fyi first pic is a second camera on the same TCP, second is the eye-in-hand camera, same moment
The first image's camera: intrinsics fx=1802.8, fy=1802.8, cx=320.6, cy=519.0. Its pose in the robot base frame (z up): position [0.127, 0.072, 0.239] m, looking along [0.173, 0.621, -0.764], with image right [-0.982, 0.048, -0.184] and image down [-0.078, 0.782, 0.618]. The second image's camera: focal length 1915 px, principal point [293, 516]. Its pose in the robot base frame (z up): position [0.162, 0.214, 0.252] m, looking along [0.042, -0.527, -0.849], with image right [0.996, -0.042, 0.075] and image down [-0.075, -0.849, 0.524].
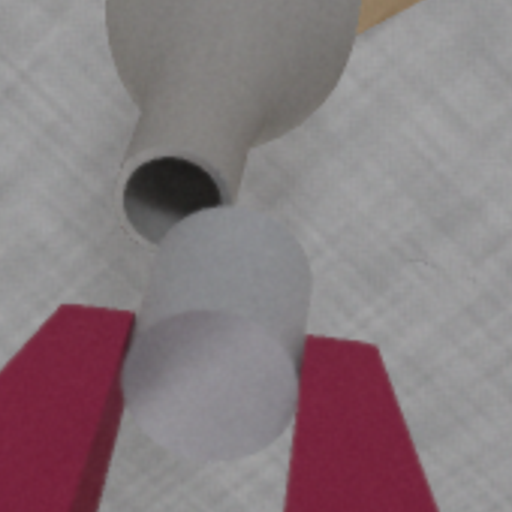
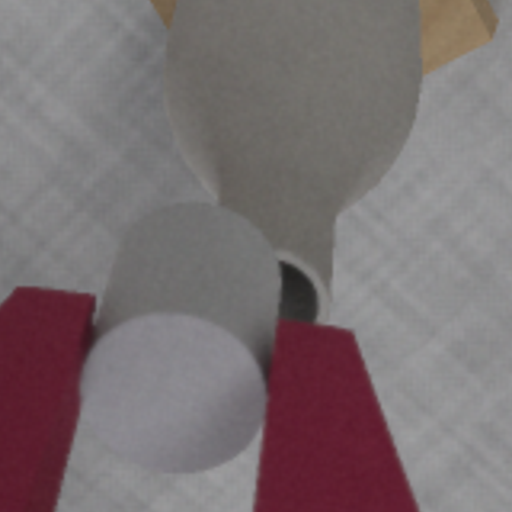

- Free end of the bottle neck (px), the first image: [172, 203]
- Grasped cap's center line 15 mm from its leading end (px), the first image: [213, 369]
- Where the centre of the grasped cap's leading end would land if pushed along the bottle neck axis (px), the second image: [201, 252]
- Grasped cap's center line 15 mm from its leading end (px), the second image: [177, 375]
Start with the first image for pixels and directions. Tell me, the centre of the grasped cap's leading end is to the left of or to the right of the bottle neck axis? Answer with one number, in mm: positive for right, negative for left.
6.5
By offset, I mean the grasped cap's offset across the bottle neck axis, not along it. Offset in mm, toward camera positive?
-3.0 mm
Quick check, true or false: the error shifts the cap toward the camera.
False
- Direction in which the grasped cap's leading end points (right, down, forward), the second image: [0.05, -0.58, 0.81]
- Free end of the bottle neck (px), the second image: [268, 304]
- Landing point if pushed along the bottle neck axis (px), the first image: [237, 255]
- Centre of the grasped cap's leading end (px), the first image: [232, 278]
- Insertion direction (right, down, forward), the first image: [0.07, -0.57, 0.82]
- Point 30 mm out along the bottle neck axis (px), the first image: [115, 384]
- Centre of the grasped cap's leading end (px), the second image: [196, 277]
